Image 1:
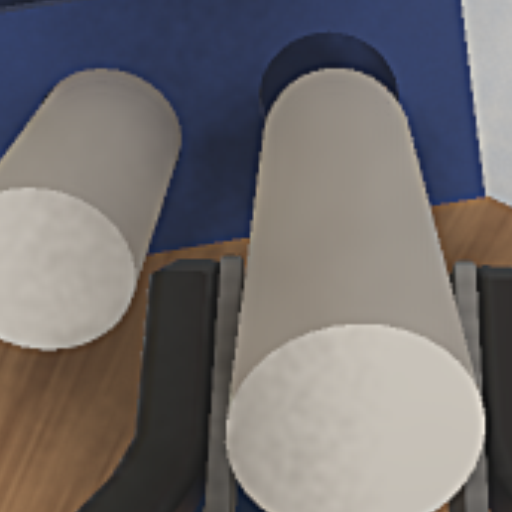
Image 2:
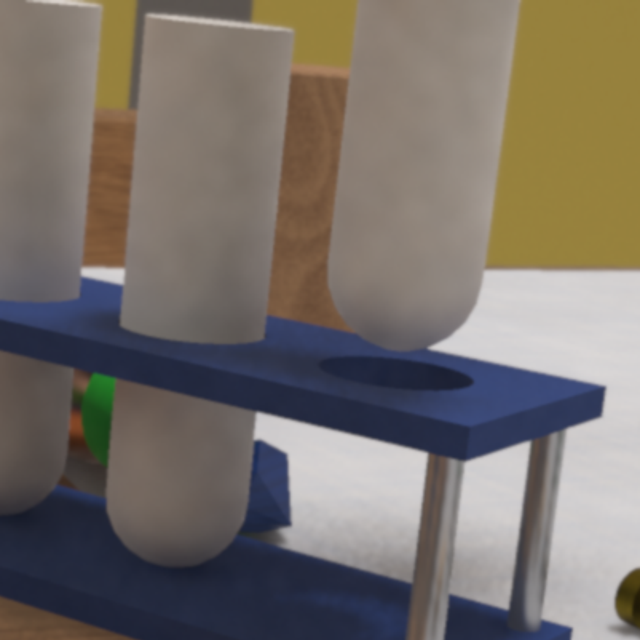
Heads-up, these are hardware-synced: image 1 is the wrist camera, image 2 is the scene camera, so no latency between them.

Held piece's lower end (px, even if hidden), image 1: (335, 119)
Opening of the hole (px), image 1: (329, 100)
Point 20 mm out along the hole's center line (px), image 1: (331, 146)
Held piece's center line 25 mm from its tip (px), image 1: (339, 179)
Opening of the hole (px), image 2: (395, 372)
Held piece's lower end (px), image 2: (396, 348)
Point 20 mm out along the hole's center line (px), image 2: (412, 230)
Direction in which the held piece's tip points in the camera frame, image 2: [-0.11, 0.97, 0.21]
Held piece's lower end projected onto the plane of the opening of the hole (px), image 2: (392, 375)
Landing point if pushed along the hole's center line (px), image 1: (335, 110)
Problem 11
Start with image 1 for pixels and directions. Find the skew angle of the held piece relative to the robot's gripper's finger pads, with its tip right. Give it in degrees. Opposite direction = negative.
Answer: 0.1
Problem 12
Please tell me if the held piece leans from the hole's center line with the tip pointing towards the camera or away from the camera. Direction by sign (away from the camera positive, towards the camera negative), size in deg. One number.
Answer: 0.9
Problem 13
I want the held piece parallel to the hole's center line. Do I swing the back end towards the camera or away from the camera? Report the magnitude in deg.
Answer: 0.9 degrees away
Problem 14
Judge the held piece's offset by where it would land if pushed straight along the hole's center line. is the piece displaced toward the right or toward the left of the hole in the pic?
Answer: toward the right
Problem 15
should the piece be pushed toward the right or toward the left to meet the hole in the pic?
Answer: toward the left
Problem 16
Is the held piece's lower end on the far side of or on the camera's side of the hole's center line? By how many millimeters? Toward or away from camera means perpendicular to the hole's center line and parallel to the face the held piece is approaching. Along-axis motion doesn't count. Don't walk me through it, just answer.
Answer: 2 mm to the far side
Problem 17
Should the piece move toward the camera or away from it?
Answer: toward
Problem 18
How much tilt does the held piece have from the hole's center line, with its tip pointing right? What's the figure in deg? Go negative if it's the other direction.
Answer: 0.0
